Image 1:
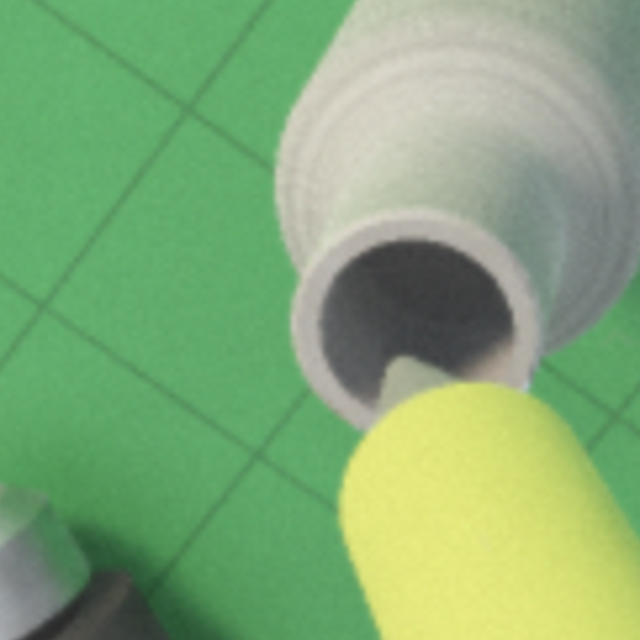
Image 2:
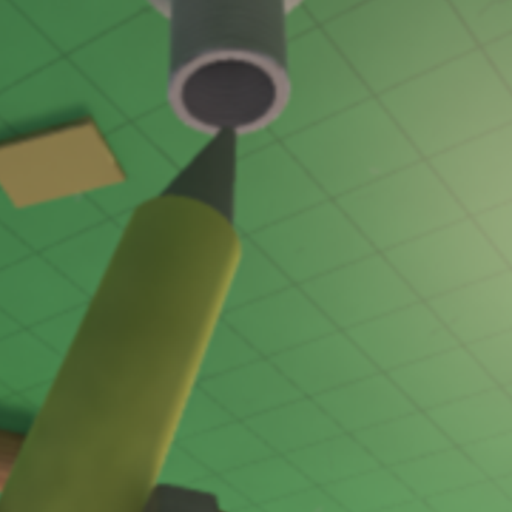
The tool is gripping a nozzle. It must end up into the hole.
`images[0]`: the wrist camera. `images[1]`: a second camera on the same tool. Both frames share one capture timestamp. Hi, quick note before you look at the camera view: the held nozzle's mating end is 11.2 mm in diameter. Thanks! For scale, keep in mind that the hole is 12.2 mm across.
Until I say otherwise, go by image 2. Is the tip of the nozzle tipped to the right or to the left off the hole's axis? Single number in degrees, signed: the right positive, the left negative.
15

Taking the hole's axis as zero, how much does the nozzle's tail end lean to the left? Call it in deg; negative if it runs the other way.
15

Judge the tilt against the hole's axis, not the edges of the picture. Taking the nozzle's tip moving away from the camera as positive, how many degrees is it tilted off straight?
6°

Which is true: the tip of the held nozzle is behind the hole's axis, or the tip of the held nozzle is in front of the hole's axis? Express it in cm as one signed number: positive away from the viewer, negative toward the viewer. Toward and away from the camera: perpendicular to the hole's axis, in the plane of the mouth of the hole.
-0.01
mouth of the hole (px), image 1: (416, 331)
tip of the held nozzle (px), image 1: (404, 373)
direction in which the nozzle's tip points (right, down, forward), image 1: [-0.25, -0.35, 0.90]
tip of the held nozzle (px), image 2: (228, 133)
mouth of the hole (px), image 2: (228, 94)
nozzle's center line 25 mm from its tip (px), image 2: (170, 270)
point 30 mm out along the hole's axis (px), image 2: (230, 276)
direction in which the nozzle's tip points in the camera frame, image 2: [0.35, -0.70, 0.63]
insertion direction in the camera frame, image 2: [0.08, -0.79, 0.61]
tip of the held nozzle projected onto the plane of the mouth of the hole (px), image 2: (227, 94)
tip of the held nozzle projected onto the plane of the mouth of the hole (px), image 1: (418, 333)
